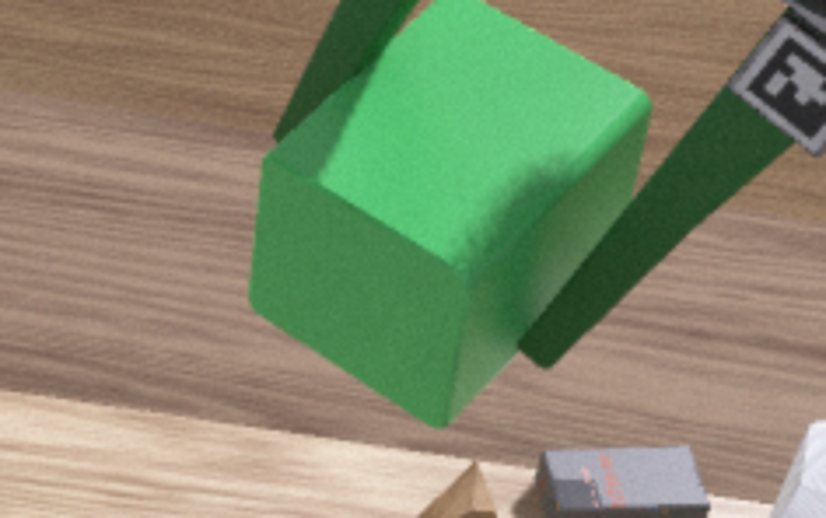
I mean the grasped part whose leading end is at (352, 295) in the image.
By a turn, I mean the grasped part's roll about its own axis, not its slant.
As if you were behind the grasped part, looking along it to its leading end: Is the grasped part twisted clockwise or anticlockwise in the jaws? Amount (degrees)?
clockwise, 15°

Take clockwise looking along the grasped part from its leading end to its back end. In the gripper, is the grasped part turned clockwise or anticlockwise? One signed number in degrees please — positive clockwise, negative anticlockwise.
-15

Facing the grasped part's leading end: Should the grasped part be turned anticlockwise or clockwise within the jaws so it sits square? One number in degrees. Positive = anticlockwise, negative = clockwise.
-15
